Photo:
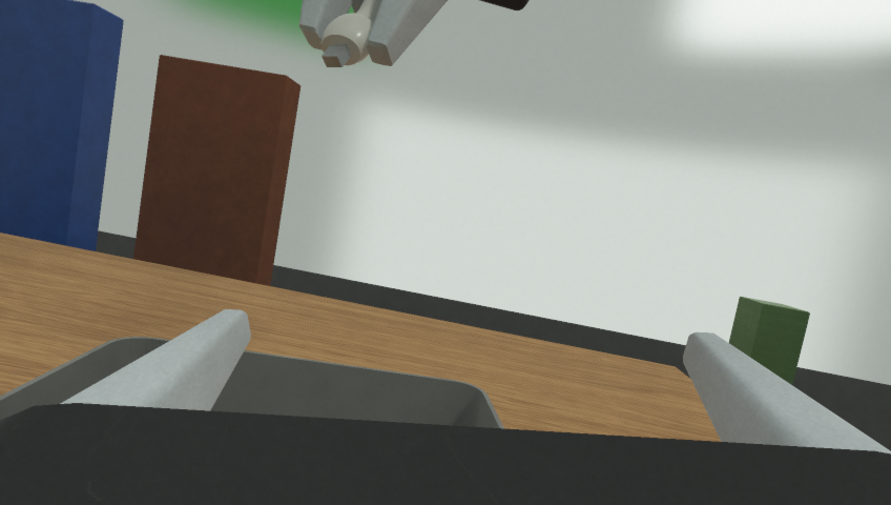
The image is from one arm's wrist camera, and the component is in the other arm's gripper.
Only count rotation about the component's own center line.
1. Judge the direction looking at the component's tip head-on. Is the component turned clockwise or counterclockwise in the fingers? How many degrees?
Counterclockwise, 16°
